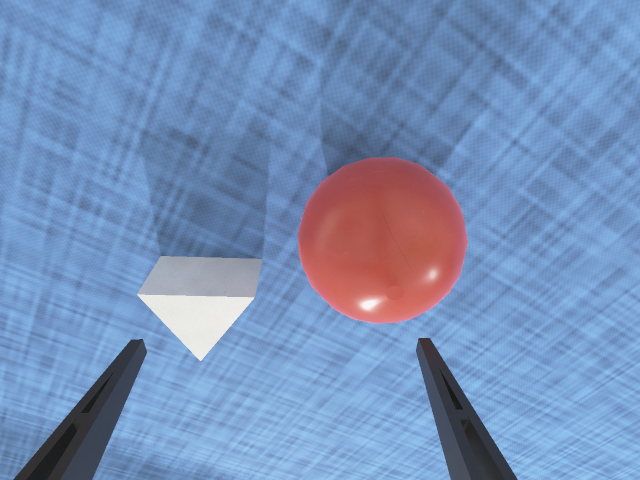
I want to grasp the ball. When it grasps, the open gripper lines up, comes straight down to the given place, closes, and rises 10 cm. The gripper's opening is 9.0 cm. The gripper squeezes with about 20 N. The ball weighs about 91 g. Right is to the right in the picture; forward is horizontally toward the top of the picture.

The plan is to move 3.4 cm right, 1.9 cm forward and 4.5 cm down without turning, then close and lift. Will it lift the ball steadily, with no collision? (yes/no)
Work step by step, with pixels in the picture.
Open fingertips: (259, 227) and (478, 228)
Their height above the table: 2.9 cm
Way in: clear.
The fingers overlap it by 3.7 cm from their tips.
Width at the pads: 6.5 cm
Once gripped, the pads press on it head-on.
Weight: about 91 g
Center of mass: (379, 240), 0.4 cm horizontally from the middle of where it's gripped
The pads can hold that.
Answer: yes

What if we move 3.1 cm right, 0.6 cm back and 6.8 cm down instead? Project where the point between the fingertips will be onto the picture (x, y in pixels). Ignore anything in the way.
(354, 247)

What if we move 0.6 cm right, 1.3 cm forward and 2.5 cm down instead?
(301, 267)

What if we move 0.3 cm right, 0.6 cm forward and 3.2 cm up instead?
(284, 428)

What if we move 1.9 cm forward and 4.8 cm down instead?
(287, 223)

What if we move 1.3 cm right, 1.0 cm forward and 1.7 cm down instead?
(319, 288)

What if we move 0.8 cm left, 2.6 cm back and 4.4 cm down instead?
(273, 312)

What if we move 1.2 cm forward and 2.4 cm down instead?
(284, 272)
